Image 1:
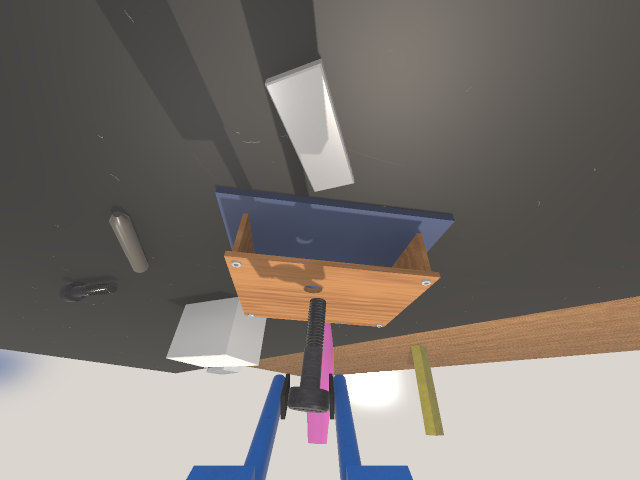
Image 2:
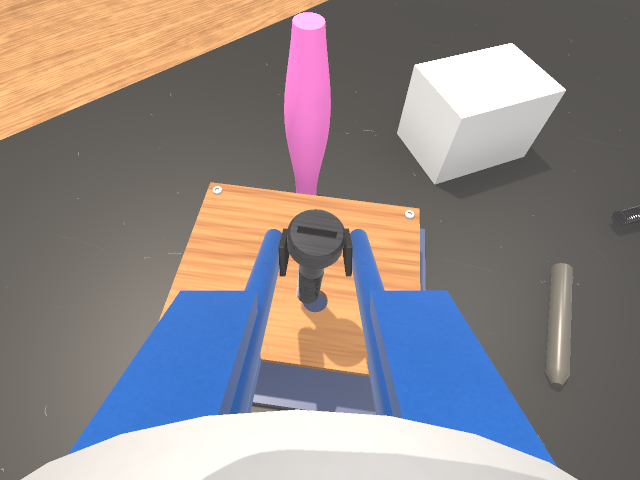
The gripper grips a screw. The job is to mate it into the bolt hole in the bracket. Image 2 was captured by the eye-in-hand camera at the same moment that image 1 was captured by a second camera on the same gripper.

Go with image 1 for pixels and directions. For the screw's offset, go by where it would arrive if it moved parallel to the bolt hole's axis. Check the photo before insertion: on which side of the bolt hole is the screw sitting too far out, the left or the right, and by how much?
The right, 3.5 mm
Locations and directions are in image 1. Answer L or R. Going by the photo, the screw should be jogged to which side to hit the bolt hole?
L
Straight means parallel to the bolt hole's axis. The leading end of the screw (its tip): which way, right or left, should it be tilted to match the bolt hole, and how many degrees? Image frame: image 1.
Left, 2.7°
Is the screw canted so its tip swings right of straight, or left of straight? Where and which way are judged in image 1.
Right
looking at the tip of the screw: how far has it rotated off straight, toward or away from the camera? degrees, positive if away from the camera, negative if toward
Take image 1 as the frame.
+4.2°
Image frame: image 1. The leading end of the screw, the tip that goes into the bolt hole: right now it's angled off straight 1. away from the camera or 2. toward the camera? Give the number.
1
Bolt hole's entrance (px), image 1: x=312, y=289
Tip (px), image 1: x=318, y=301
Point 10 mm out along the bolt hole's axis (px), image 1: x=311, y=305
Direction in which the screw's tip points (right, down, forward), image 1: [0.08, -0.76, 0.64]
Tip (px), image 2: x=307, y=293
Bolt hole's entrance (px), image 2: x=315, y=300
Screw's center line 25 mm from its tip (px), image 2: x=311, y=269
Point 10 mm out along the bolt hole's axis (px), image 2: x=315, y=290
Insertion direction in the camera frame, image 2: [-0.04, 0.55, 0.83]
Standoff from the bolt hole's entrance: 7.6 mm
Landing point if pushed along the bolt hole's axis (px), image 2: x=307, y=300
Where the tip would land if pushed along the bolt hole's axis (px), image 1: x=318, y=289
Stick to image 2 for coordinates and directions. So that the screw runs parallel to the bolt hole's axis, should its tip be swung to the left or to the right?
Right
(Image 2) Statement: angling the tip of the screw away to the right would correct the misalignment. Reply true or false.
true
